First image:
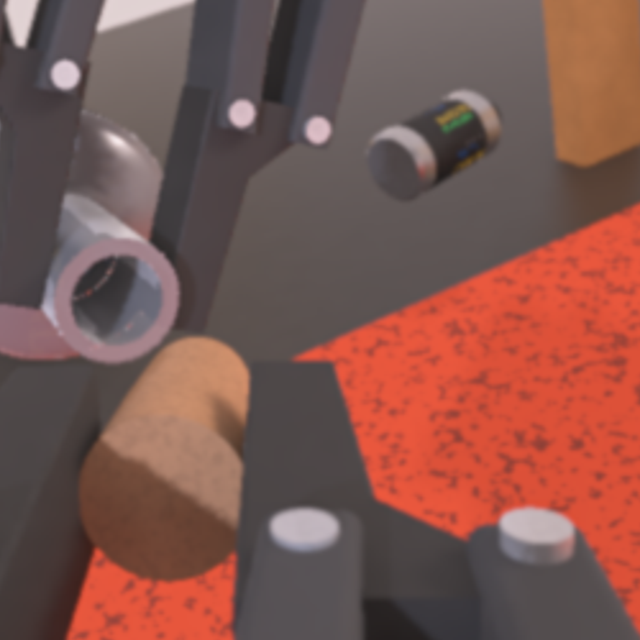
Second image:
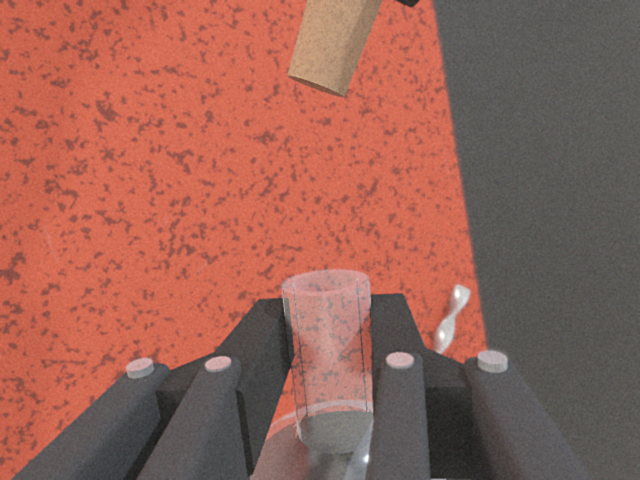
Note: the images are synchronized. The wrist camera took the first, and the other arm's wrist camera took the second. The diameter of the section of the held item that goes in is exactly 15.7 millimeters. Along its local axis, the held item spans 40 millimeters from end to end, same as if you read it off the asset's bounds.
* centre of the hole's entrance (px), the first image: (117, 300)
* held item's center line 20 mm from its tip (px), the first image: (183, 435)
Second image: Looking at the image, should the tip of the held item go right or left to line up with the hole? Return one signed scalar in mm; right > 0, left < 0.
-2.0
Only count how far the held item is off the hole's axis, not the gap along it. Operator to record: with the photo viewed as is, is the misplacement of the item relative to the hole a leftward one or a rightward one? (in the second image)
Rightward
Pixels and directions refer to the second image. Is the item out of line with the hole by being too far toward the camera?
Yes
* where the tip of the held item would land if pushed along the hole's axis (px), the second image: (333, 281)
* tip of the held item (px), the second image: (315, 86)
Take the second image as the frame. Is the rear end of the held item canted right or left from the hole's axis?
right
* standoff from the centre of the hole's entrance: 46.8 mm
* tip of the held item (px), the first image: (197, 389)
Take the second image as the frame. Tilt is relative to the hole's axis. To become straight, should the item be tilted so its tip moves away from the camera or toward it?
It should be tilted so its tip moves toward the camera.
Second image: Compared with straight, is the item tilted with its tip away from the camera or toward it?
It's tilted with its tip away from the camera.
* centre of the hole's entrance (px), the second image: (325, 281)
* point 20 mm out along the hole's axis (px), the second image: (317, 202)
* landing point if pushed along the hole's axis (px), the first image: (106, 295)
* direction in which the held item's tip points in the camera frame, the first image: [0.12, -0.14, 0.98]
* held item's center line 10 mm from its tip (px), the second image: (330, 42)
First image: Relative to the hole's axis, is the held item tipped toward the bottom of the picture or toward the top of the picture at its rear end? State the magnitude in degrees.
up, 6°
